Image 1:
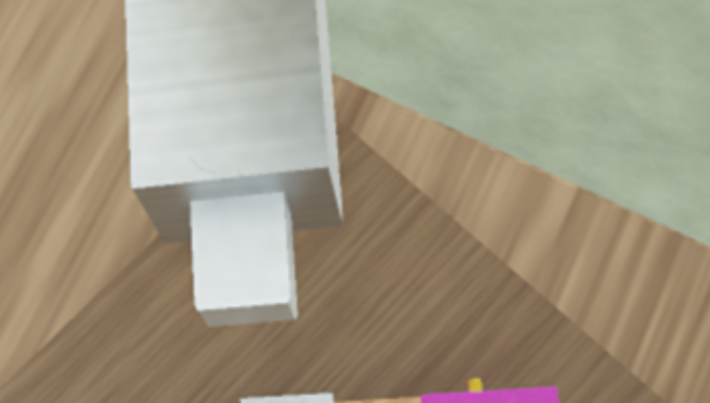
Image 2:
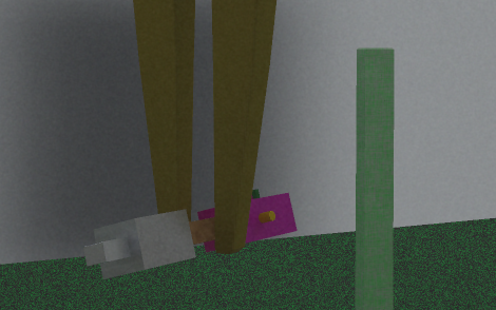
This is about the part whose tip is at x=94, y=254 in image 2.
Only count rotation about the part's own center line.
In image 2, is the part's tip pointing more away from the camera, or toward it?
toward
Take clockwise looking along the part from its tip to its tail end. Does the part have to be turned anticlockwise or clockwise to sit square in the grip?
clockwise
